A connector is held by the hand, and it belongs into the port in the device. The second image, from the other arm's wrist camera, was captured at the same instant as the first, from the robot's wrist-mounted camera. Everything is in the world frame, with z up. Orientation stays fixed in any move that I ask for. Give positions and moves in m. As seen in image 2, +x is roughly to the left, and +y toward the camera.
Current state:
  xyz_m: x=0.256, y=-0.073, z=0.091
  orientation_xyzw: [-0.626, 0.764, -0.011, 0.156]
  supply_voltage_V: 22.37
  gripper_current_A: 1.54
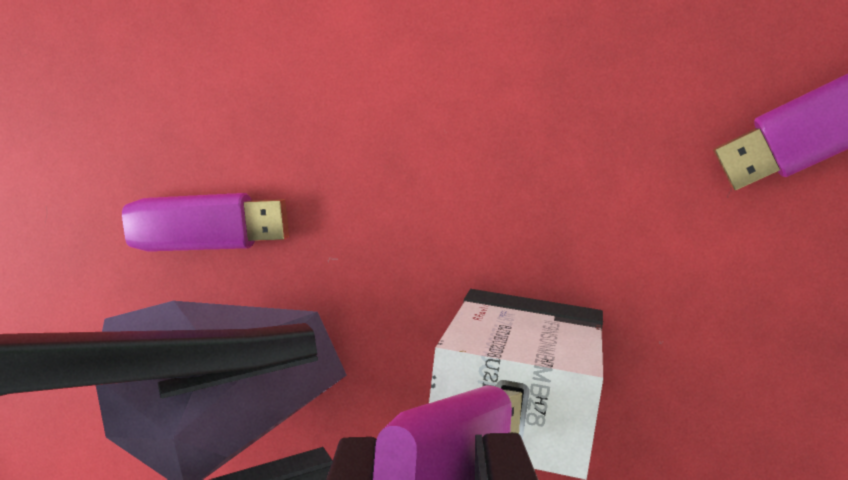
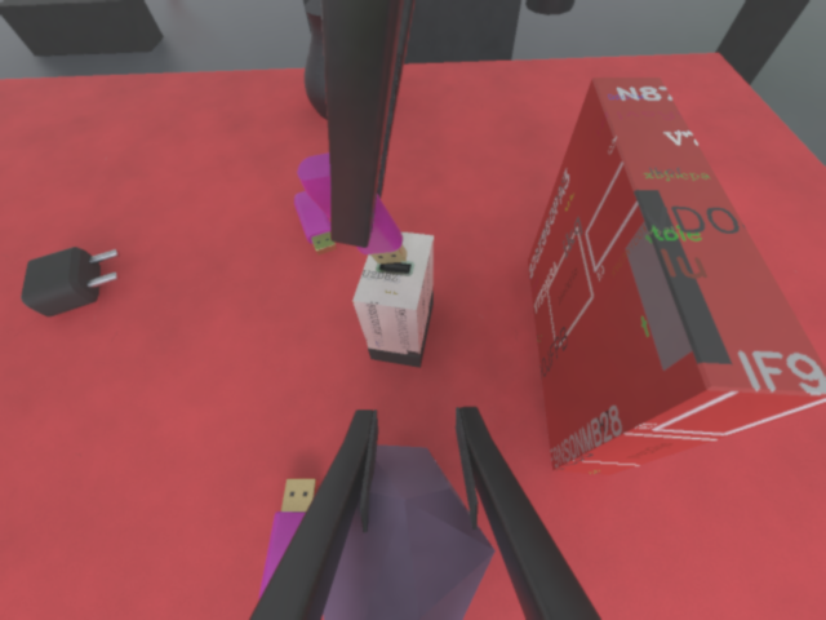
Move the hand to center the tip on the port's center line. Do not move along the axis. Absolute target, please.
x=0.255, y=-0.072, z=0.091

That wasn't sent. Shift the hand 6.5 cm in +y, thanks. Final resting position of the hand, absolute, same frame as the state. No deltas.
x=0.256, y=-0.008, z=0.091

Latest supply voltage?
22.37 V
